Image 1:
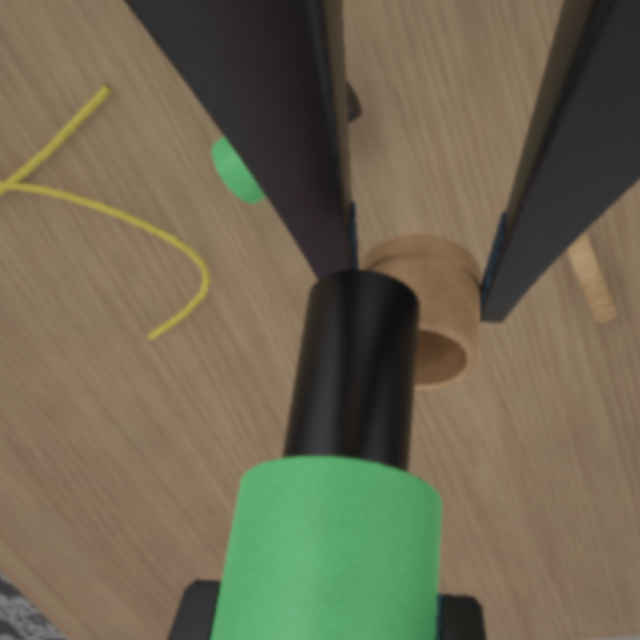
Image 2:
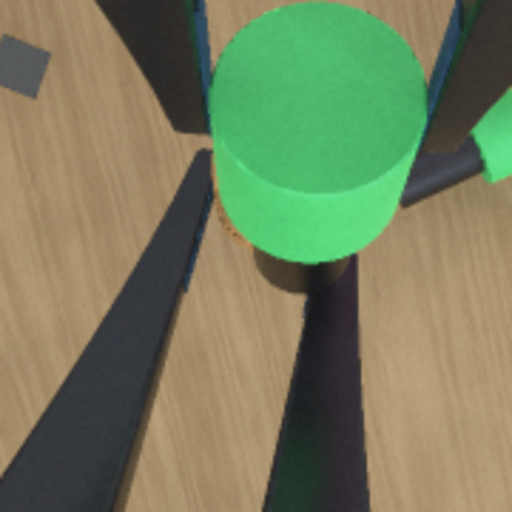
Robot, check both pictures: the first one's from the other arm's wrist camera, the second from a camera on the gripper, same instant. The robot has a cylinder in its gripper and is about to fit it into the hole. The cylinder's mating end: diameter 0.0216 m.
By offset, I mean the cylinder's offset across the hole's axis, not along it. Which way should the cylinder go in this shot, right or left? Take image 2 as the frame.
It should go left.
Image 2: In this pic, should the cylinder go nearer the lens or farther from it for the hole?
Farther
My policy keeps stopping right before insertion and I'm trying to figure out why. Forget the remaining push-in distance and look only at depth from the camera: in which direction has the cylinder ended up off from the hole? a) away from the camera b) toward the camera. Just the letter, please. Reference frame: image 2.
b
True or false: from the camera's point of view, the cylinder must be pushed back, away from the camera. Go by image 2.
True
